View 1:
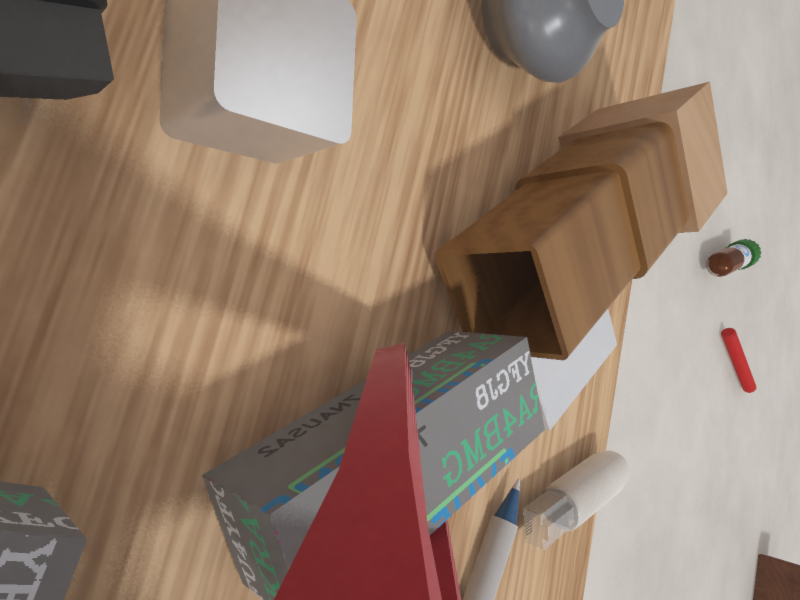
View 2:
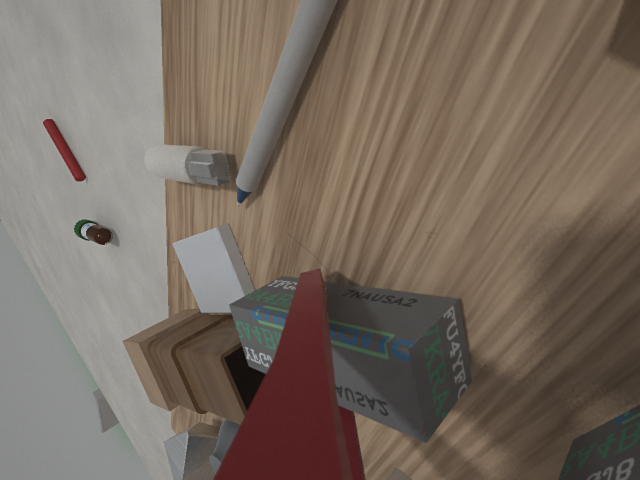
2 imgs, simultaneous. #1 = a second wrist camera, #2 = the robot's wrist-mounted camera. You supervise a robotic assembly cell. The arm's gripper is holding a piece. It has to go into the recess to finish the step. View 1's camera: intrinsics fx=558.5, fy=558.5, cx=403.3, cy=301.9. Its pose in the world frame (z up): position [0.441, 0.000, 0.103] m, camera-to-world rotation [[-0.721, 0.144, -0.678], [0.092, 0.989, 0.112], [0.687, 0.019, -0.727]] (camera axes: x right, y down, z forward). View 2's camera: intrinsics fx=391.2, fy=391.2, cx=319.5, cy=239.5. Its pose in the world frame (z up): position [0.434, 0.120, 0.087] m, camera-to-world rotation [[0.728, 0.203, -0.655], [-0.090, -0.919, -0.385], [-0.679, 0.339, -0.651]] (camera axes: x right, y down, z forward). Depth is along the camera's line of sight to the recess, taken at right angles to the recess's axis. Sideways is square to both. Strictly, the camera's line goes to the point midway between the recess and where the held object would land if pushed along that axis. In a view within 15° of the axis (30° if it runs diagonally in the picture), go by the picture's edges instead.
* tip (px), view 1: (495, 377)
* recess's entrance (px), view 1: (498, 303)
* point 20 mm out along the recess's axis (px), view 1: (450, 348)
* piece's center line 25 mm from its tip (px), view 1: (432, 424)
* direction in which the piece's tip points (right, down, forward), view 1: [0.69, -0.34, 0.64]
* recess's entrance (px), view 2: (268, 370)
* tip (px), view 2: (265, 319)
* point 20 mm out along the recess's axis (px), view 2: (299, 376)
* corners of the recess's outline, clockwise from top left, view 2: (223, 357), (281, 321), (306, 381), (253, 425)
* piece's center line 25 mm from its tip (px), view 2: (310, 331)
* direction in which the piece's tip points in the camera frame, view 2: [-0.70, -0.01, 0.72]
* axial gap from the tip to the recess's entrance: 5.3 mm
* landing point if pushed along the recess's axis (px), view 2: (258, 319)
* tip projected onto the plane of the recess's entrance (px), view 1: (506, 366)

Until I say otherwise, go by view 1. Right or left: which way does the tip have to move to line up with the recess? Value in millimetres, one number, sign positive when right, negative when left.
-12.4

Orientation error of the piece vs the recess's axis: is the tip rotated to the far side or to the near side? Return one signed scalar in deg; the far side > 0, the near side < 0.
+7

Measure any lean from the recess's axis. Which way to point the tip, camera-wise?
Toward the camera.

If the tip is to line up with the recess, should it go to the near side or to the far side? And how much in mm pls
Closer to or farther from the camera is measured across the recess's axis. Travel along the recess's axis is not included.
near side, 15.5 mm
